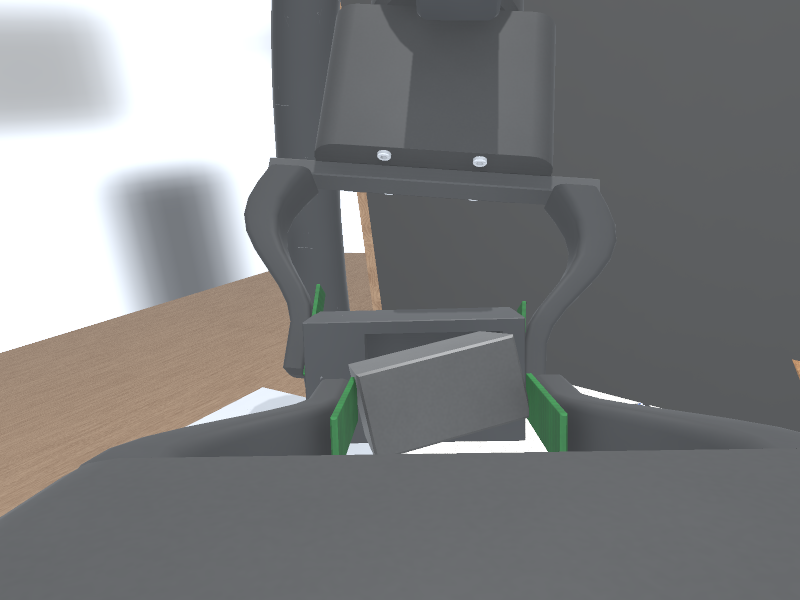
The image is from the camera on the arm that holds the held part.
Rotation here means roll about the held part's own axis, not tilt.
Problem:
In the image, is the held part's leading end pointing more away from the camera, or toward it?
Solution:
Away
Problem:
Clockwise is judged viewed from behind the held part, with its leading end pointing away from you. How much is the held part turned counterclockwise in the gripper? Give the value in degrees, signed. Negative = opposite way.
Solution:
12.0
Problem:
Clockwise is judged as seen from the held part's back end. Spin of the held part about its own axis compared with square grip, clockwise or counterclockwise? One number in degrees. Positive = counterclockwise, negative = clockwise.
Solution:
12.0
